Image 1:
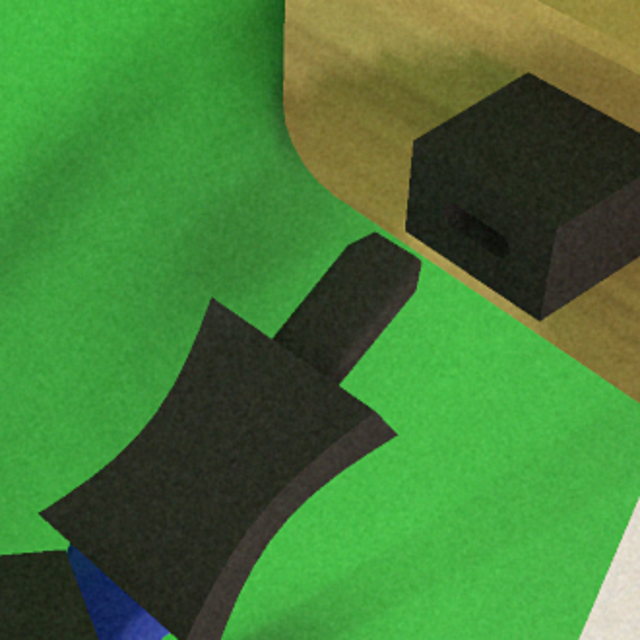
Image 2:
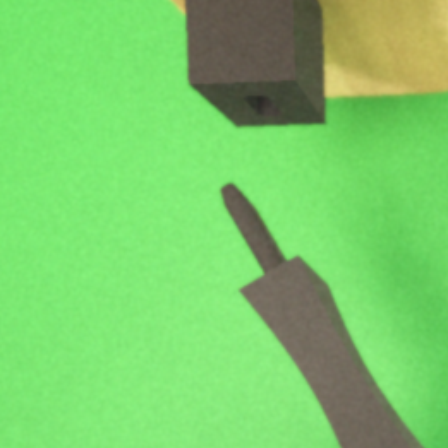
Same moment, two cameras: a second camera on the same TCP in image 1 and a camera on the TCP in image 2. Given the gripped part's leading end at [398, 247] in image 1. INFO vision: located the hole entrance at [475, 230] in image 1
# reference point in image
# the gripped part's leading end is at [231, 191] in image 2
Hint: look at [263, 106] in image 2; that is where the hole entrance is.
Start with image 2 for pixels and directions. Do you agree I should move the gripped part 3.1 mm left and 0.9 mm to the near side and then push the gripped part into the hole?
Not yet. That move goes the wrong way. Tilt the gripped part's back end 27° left and 13° to the far side, pivoting on its tip. Roll it 3° counterclockwise, as seen from its back end. Shift the gripped part 3.1 mm right and 0.9 mm to the near side. Then slide it straight in.

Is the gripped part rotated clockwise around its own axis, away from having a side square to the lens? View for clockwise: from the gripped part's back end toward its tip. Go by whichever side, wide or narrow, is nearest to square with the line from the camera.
no

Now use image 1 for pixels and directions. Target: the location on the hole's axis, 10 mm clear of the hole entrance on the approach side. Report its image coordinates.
[369, 296]

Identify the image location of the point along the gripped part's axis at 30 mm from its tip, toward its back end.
[125, 581]

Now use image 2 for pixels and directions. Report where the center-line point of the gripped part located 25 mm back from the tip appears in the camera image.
[370, 425]

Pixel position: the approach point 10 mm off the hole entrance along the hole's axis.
[267, 215]

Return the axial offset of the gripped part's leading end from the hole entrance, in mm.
7.6 mm

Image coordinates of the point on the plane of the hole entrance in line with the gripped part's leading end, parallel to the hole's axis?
[228, 107]

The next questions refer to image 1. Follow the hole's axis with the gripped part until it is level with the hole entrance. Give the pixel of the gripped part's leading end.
[479, 196]

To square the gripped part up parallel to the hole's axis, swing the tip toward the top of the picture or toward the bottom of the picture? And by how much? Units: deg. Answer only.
down, 19°

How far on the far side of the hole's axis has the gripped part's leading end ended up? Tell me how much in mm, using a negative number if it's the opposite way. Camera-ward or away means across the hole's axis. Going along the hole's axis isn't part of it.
-2.6

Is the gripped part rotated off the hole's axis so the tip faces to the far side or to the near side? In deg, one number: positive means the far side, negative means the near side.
-23
